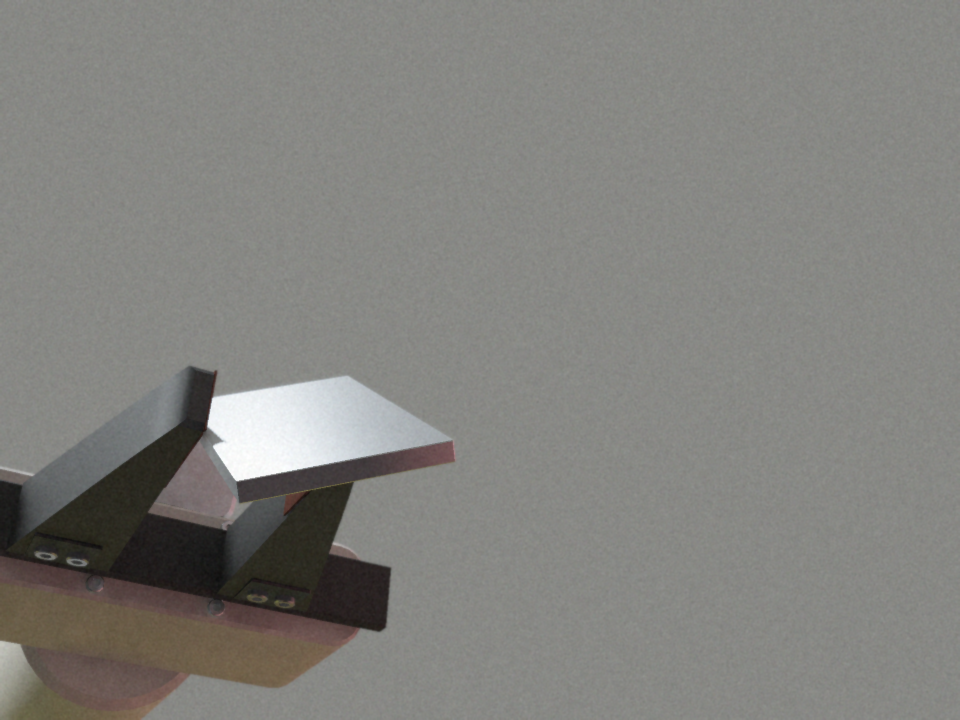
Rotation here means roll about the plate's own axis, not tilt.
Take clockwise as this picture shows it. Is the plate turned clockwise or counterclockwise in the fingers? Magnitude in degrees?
counterclockwise, 25°
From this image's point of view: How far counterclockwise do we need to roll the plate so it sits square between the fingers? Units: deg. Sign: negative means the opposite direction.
-25
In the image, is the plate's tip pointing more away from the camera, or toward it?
toward
